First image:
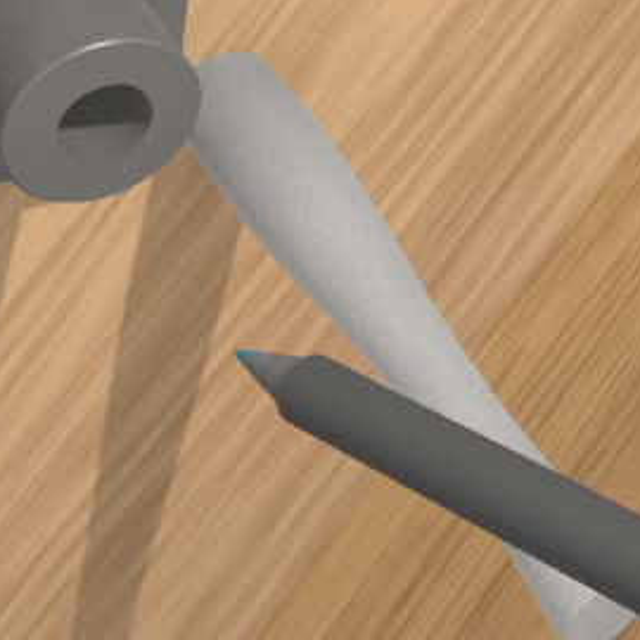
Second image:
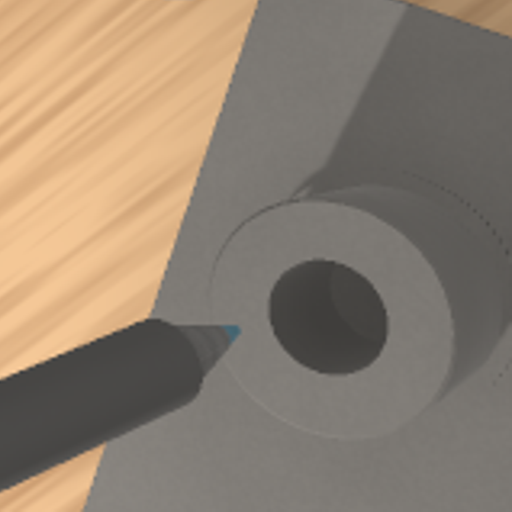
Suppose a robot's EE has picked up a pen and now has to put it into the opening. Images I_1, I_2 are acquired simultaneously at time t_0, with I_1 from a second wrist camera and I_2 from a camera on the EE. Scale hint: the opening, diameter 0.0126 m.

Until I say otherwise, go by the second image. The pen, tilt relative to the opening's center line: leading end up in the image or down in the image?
up
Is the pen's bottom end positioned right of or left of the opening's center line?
right
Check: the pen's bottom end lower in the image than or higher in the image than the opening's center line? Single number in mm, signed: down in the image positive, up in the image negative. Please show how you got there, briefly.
Leading end at (237,329), opening at (327,317)
Gap along the axis ≈ 41.8 mm
Pushed straight in, it lands at (335,290)
Its miss has a component of 27.0 px up in the image
Scale that way ≈ 9.18 px/mm
Offset = 27.0 / 9.18 = 2.9 mm
Answer: -2.9
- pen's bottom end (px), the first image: (237,352)
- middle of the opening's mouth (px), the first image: (105,124)
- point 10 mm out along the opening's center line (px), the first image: (134,168)
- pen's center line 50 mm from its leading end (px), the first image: (571,527)
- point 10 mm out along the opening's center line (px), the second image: (306,326)
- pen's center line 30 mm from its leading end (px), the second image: (36,418)
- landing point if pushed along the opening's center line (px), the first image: (104,142)
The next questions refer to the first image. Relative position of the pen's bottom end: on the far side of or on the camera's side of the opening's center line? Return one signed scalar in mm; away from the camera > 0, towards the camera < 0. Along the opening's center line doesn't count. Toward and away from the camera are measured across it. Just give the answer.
2.8
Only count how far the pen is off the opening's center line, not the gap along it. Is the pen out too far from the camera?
Yes
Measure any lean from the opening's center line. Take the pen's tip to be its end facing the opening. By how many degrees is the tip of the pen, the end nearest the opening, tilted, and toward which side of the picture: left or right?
20° to the left
